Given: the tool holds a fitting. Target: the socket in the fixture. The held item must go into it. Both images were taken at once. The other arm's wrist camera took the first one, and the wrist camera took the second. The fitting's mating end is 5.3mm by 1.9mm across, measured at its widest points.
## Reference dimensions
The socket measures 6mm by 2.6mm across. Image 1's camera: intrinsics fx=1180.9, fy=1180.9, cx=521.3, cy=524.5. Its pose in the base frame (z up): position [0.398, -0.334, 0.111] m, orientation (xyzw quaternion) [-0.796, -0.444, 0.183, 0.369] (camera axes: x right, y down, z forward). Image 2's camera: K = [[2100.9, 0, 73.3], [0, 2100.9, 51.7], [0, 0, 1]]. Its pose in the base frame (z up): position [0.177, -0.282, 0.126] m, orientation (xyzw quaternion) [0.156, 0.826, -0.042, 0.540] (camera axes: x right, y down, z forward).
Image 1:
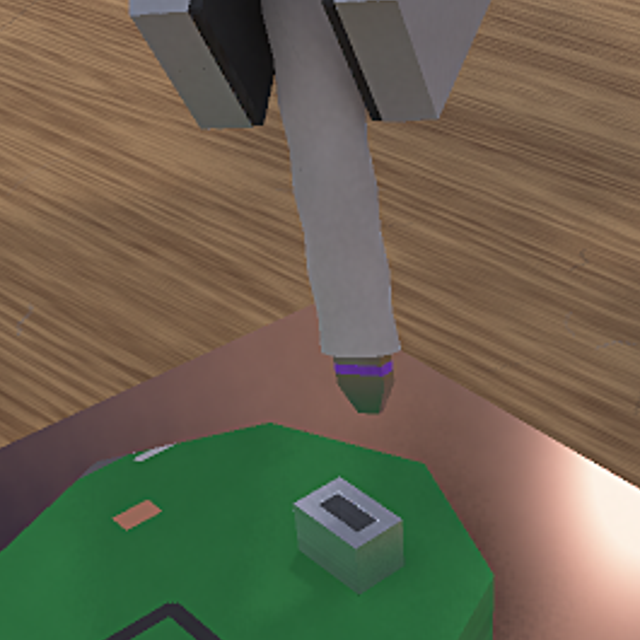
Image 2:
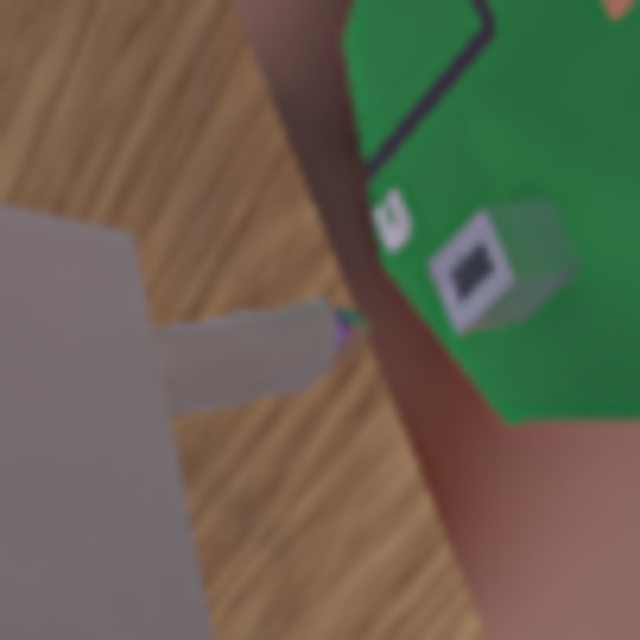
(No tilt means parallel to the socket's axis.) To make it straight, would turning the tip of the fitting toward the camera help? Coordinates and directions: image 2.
Yes
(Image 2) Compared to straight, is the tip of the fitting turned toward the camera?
No
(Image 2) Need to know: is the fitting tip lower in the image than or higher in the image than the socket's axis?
Lower
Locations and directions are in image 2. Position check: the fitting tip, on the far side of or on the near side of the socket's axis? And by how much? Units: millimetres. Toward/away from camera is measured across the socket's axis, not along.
Near side, 0.6 mm
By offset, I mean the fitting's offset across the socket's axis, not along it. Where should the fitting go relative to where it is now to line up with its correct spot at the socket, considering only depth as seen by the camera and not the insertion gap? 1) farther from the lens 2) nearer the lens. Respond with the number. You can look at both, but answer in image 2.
1
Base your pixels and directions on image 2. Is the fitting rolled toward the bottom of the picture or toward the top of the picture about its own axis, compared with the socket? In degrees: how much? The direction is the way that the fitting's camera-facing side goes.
Up, 18°
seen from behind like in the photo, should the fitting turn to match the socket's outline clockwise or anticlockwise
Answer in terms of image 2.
clockwise
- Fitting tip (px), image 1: [370, 412]
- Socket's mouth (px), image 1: [347, 511]
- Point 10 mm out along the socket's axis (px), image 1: [341, 432]
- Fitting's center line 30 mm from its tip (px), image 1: [317, 81]
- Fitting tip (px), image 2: [361, 335]
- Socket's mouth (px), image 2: [470, 271]
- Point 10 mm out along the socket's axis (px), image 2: [360, 290]
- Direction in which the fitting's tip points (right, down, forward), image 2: [0.74, -0.04, 0.67]
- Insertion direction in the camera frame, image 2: [0.90, -0.10, 0.41]
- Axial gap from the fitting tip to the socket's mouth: 11.0 mm
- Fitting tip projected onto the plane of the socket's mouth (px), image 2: [483, 313]
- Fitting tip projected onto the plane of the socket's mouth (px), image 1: [375, 499]
